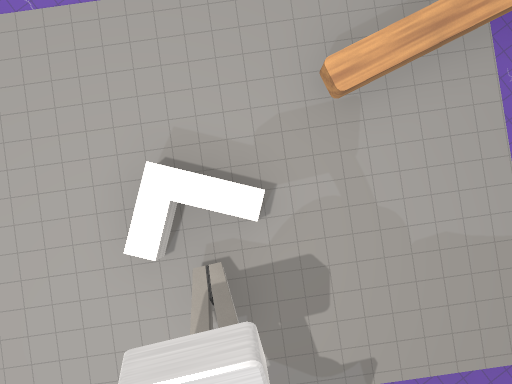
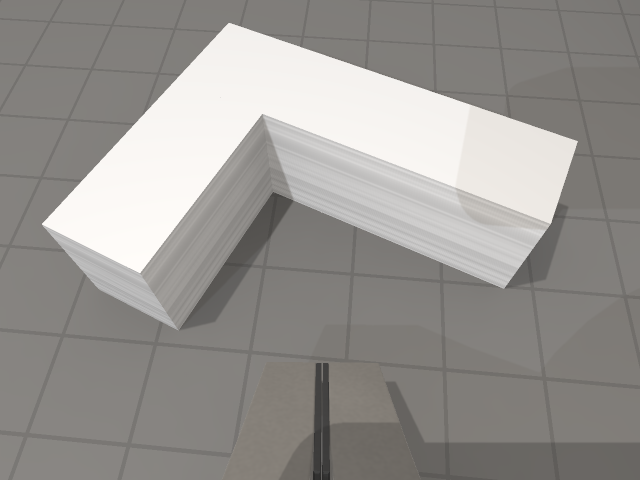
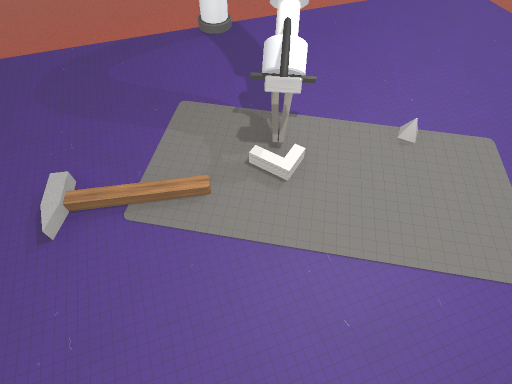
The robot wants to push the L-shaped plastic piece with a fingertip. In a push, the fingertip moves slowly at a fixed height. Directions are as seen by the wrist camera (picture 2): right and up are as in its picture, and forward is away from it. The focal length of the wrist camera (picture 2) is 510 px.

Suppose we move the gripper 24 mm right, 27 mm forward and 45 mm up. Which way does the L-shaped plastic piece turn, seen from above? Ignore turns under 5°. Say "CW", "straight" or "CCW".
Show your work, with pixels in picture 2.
The push goes from [322, 389] to [425, 155].
In picture 2, it goes mostly up.
The center of mass is at [303, 169]. Projected to the push's height, it's at [303, 176].
The push's line passes right of the center of mass.
Pushing up, right of the center of mass, turns it counterclockwise.
Answer: CCW

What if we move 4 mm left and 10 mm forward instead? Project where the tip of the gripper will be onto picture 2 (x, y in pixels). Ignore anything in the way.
[299, 374]
